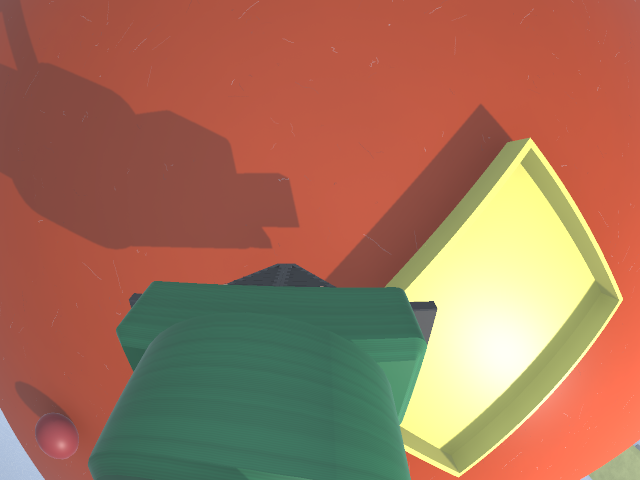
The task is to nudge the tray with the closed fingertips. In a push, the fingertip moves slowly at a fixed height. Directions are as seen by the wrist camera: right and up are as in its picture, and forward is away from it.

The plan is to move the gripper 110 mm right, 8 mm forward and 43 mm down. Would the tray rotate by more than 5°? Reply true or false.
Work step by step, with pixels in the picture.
The push goes from (286, 267) to (474, 334).
In the picture, it goes mostly right.
The center of mass is at (491, 334). Projected to the push's height, it's at (496, 338).
The push's line passes through the center of mass.
Pushing right, through the center of mass, slides it with almost no turn.
Answer: false

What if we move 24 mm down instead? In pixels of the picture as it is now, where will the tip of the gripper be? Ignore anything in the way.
(287, 312)
